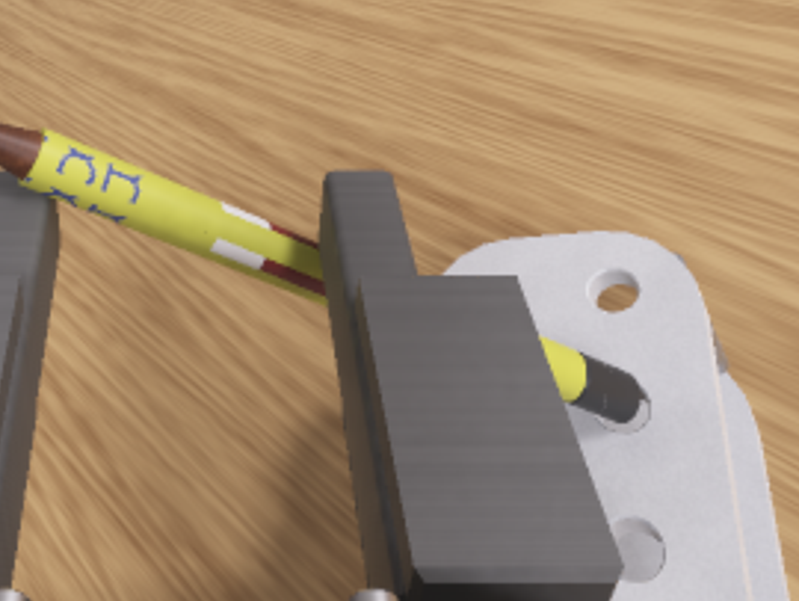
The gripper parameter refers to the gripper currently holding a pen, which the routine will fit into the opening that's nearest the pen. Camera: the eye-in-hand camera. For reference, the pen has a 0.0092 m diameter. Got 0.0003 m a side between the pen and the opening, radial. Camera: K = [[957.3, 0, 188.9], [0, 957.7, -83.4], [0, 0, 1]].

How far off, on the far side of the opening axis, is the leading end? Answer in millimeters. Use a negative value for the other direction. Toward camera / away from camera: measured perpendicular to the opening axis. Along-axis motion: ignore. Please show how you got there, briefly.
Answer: Leading end at (625, 398), opening at (621, 405)
Gap along the axis ≈ 2.0 mm
Pushed straight in, it lands at (628, 404)
Its miss has a component of 1.5 px to the near side
Scale that way ≈ 5.43 px/mm
Offset = 1.5 / 5.43 = 0.3 mm
So: -0.3
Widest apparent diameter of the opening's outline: 55 px
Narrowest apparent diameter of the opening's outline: 50 px
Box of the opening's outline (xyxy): [594, 380, 648, 431]
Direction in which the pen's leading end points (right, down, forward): [0.87, 0.43, 0.25]
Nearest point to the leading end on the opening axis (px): (617, 399)
